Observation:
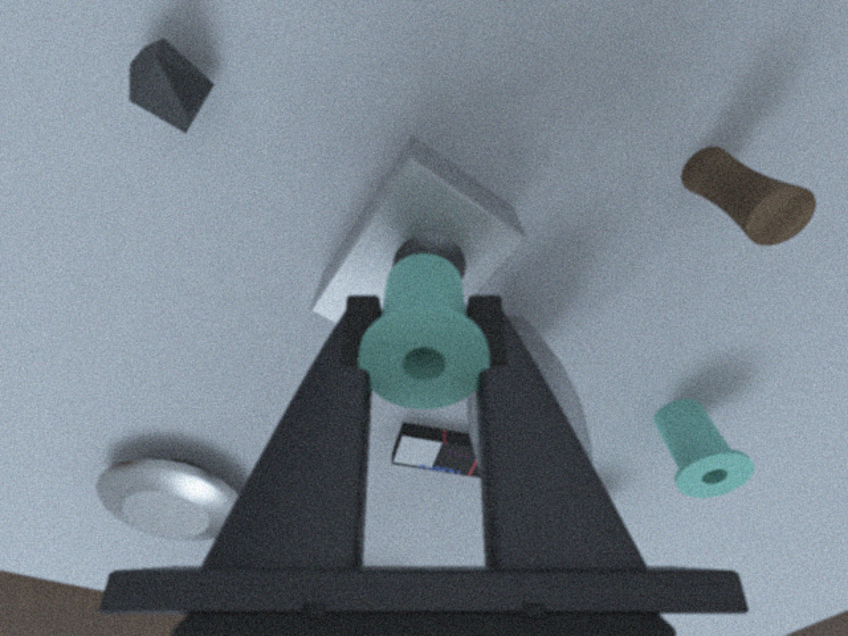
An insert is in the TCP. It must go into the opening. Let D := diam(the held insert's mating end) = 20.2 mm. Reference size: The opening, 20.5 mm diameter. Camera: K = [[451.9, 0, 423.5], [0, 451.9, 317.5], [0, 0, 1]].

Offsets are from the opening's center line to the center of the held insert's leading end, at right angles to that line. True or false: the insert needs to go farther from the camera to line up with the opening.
False
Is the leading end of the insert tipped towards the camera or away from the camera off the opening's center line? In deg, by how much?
0°
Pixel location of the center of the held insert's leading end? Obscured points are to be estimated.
(423, 288)
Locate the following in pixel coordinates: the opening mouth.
(429, 267)
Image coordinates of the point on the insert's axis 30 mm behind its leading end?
(423, 364)
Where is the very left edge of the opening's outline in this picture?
(392, 267)
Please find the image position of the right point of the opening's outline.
(466, 267)
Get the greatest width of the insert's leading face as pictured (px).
77 px
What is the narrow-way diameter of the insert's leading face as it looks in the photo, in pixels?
65 px
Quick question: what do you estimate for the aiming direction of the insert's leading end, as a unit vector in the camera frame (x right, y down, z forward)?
[0.00, -0.58, 0.81]
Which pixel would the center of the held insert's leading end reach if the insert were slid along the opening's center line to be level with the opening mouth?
(423, 271)
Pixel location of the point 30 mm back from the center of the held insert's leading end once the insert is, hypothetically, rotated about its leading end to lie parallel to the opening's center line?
(423, 364)
